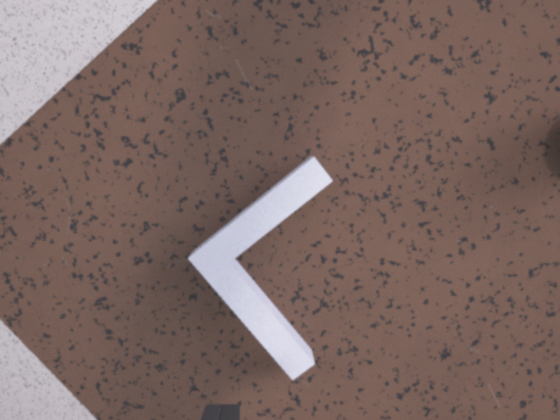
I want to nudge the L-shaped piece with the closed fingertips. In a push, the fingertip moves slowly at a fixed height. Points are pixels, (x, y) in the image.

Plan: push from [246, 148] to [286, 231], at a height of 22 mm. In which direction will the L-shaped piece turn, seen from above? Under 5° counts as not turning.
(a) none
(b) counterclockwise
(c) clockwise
c
